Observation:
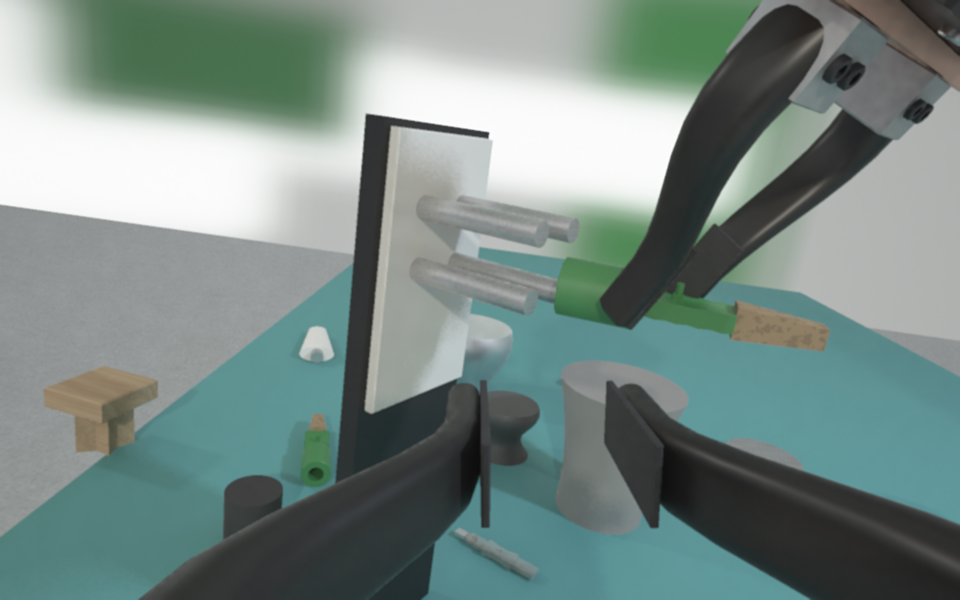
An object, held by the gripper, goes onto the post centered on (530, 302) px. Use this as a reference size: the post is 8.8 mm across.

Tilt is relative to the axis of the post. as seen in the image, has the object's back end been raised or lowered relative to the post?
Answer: it's been raised.
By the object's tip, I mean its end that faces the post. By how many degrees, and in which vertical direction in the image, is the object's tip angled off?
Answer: 4° down
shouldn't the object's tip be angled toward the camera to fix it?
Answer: no
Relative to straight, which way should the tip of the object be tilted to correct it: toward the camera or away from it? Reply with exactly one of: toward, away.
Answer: away
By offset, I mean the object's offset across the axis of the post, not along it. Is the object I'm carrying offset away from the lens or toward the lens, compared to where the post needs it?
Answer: It's offset toward the lens.
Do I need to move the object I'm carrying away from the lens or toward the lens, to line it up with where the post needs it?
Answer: I need to move it away from the lens.
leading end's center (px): (561, 285)
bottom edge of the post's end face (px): (527, 316)
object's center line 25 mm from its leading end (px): (642, 301)
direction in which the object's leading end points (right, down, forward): [-0.94, -0.20, 0.28]
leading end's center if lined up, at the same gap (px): (556, 310)
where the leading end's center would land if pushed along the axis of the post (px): (536, 278)
